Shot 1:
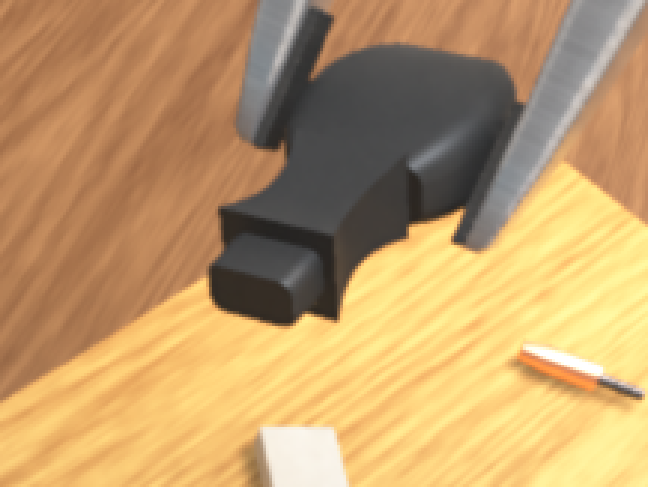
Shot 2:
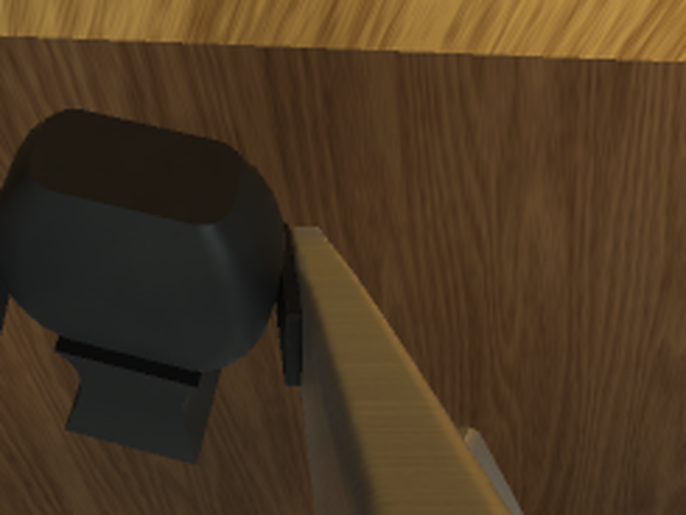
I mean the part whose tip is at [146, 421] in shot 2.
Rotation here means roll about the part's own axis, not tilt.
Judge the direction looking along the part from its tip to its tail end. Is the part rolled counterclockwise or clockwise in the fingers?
counterclockwise
